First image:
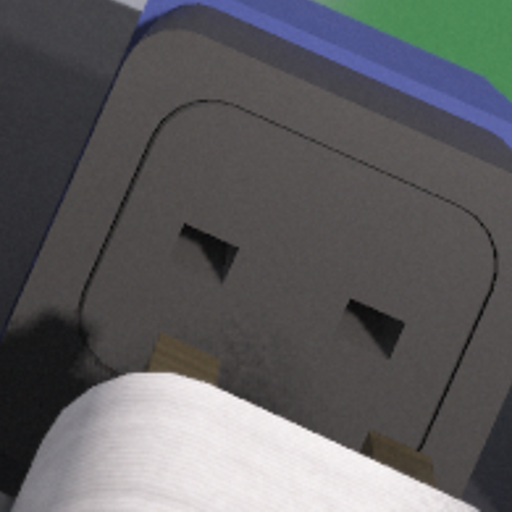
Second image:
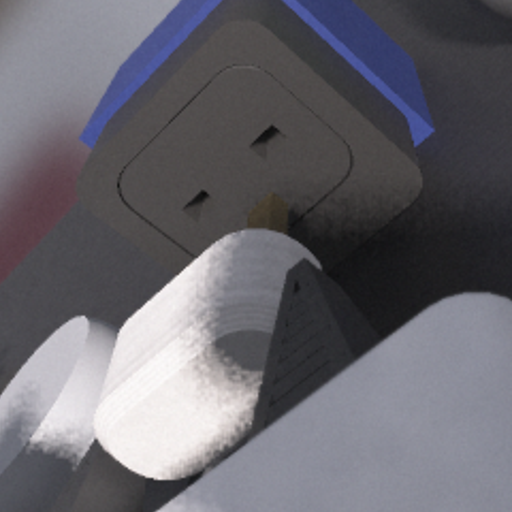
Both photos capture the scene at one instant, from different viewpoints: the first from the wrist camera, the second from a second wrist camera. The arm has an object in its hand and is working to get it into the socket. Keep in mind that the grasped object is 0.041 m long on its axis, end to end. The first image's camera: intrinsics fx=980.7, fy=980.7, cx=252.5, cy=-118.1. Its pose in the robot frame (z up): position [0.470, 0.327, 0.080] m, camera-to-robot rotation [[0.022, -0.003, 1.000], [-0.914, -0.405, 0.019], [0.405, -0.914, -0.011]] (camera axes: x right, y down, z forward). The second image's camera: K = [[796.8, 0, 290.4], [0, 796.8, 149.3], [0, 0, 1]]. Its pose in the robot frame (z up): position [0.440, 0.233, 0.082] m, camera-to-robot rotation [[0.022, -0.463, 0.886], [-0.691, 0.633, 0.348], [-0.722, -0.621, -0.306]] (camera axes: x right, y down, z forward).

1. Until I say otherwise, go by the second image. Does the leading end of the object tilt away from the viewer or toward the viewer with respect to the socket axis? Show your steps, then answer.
If it were straight, the object would be seen about 35° from end-on
It's seen about 36° from end-on
Its tail end leans 36 - 35 = 1° away from the viewer, so its leading end points toward the viewer
Answer: toward
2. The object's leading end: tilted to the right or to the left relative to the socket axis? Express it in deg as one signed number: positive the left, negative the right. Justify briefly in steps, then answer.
Leading end at (228, 241)
30 mm back along its center line: (212, 355)
If it were straight, that would be at (210, 350)
The difference has a component of 2.7 px to the right
At about 6.43 px/mm, that's 2.7 / 6.43 = 0.4 mm
Its tail end leans asin(0.4 / 30) = 1° that way, so its leading end points to the left
Answer: 1
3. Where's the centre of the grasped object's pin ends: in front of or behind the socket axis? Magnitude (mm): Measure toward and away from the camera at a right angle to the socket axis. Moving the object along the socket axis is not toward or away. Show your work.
The second image: leading end at (228, 241), socket at (233, 175)
The first image: leading end at (286, 409), socket at (286, 291)
Let g be the gap along the axis, d the offset away from the second image's camera, and s the offset to the right in the second image
s ≈ 1.2 mm
In the second image it looks 12.5 mm out along the axis: 0.5 g + 0.87 d - 0.01 s = 12.5
In the first image it looks -0.3 mm across the axis (right is positive): -0.99 d + 0.14 s = -0.3
Solving: g = 24.2 mm, d = 0.5 mm
Answer: 0.5 mm behind
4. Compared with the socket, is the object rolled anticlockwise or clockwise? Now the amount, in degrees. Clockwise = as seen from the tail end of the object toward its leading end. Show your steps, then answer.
Across its leading end, its midline runs from (220, 235) to (236, 247)
Matched to the socket, that would run from (220, 235) to (236, 247)
So it's rolled about 0°
Answer: 0°
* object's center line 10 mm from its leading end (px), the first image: (284, 474)
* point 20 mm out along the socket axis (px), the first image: (288, 375)
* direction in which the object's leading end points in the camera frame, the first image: [0.05, -0.02, 1.00]
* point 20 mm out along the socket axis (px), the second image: (225, 226)
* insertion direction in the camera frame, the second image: [0.02, -0.46, 0.89]
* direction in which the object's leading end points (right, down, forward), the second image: [0.01, -0.49, 0.87]
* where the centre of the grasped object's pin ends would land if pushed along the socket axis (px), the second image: (238, 178)
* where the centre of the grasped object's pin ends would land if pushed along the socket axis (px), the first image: (284, 301)
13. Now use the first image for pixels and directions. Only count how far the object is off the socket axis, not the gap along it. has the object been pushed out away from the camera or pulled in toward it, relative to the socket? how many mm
pushed out away from the camera, 1.2 mm
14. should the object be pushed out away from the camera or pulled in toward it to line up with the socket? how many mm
pulled in toward the camera, 1.2 mm
